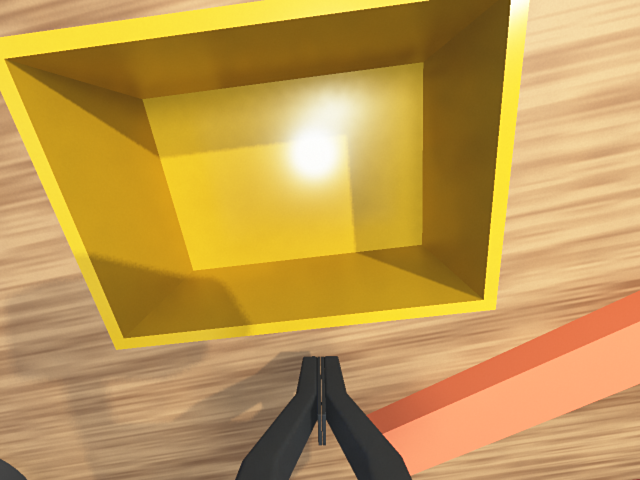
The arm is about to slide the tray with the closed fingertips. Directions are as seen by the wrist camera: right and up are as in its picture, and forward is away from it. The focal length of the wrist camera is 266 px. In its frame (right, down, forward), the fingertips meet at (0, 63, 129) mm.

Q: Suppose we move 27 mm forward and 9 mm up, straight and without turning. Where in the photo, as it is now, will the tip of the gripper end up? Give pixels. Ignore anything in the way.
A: (320, 331)

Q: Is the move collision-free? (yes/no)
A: no

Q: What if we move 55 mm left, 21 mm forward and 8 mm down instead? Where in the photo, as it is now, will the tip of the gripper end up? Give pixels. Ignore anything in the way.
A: (223, 365)

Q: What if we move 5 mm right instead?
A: (331, 369)

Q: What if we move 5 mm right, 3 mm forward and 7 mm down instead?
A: (329, 381)

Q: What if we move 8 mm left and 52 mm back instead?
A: (292, 457)
